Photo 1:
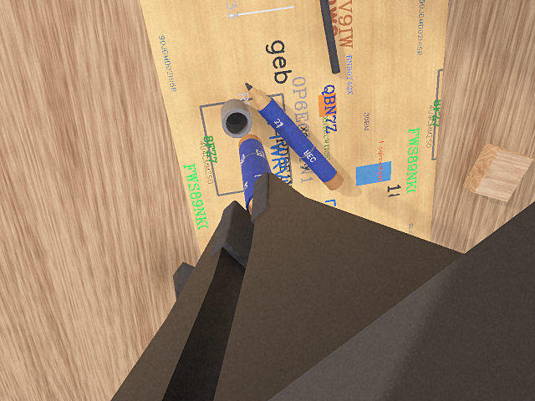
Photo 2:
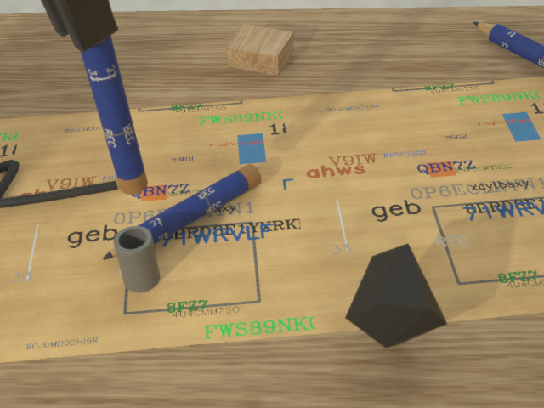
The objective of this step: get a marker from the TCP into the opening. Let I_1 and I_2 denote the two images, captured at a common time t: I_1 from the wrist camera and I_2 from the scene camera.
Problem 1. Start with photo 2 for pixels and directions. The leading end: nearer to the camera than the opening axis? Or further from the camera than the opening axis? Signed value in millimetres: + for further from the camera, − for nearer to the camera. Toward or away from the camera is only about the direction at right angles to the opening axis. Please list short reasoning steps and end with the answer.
Photo 2: leading end at (134, 186), opening at (132, 238)
Photo 1: leading end at (250, 145), opening at (237, 123)
Let g be the gap along the axis, d the offset away from photo 2's camera, and s the offset to the right in photo 2
s ≈ 6.4 mm
In photo 2 it looks 25.2 mm out along the axis: 0.71 g + 0.7 d - 0.01 s = 25.2
In photo 1 it looks 4.4 mm across the axis (right is positive): 0.99 d + 0.12 s = 4.4
Solving: g = 32.0 mm, d = 3.7 mm
Answer: 3.7

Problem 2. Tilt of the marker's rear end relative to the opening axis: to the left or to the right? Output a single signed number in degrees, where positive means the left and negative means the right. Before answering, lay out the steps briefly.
Leading end at (134, 186)
50 mm back along its center line: (112, 106)
If it were straight, that would be at (116, 104)
The difference has a component of 4.4 px to the left
At about 2.26 px/mm, that's 4.4 / 2.26 = 1.9 mm
Its rear end leans asin(1.9 / 50) = 2° that way, so its leading end points to the right
Answer: 2

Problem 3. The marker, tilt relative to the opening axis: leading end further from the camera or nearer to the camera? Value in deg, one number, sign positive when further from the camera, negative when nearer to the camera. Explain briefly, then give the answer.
Leading end at (134, 186)
50 mm back along its center line: (112, 106)
If it were straight, that would be at (116, 104)
The difference has a component of 1.1 px nearer to the camera
At about 1.29 px/mm, that's 1.1 / 1.29 = 0.9 mm
Its rear end leans asin(0.9 / 50) = 1° that way, so its leading end points further from the camera
Answer: 1
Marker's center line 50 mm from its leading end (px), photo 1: (256, 174)
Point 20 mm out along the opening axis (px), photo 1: (239, 132)
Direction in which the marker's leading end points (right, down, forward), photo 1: [-0.10, -0.40, 0.91]
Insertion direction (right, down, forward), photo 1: [-0.13, -0.43, 0.89]
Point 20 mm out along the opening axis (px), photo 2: (126, 211)
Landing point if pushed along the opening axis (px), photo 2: (143, 231)
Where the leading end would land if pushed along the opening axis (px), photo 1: (245, 130)
